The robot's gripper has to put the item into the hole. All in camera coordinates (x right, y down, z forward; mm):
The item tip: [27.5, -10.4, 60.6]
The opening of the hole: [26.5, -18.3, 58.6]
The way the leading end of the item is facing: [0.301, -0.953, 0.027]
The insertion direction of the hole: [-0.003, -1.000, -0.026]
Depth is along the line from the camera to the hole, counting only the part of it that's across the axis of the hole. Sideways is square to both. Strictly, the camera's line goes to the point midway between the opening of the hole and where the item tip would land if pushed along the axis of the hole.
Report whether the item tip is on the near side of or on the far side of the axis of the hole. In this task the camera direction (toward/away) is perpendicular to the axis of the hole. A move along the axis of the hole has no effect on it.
far side

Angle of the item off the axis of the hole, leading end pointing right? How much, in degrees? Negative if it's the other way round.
+15

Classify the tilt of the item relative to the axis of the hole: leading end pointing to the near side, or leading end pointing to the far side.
far side
